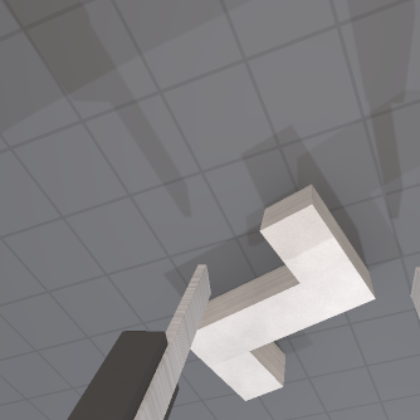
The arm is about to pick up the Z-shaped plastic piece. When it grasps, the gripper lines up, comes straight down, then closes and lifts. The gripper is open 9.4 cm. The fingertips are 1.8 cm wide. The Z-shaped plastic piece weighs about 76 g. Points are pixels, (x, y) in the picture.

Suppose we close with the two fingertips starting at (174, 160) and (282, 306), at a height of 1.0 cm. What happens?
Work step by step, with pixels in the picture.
Way in: a finger hits the Z-shaped plastic piece at (267, 327).
Answer: A finger hits the Z-shaped plastic piece on the way in.
